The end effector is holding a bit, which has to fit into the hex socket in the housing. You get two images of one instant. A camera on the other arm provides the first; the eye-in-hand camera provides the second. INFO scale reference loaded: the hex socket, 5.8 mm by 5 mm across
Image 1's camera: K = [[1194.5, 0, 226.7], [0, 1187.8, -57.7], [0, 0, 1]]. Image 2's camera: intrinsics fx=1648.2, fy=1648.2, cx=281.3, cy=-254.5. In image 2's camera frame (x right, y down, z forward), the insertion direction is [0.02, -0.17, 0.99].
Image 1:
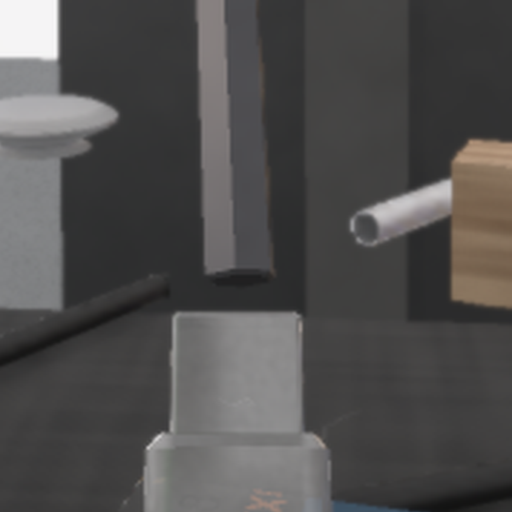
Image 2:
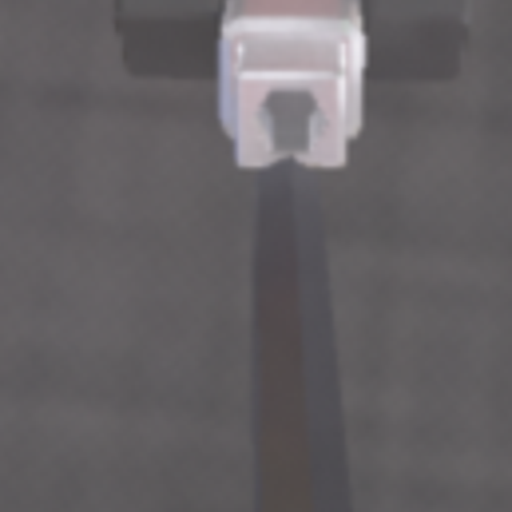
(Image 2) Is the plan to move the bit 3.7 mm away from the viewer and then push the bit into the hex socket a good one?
Not yet. That move goes the wrong way. Tilt the bit's back end 2° to the left, pivoting on its leading end. Roll it 22° clockwise, as seen from its back end. Move the bit 3.7 mm toward the viewer. Then slide it straight in.
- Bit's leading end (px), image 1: (240, 280)
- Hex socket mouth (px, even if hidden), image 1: (236, 320)
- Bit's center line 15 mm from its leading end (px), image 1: (231, 81)
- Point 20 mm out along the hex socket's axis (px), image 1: (235, 43)
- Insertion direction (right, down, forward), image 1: [0.00, 0.89, -0.46]
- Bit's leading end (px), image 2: (285, 187)
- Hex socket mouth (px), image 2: (290, 121)
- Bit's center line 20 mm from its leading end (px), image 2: (292, 329)
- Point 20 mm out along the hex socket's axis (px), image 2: (286, 246)
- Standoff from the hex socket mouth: 3.4 mm
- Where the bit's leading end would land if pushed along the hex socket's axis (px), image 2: (285, 167)
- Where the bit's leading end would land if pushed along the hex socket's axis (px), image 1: (240, 330)
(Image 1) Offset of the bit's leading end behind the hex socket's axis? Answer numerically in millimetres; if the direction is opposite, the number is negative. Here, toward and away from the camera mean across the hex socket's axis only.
3.7
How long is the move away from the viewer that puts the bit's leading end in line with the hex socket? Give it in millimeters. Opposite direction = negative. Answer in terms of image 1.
-3.7
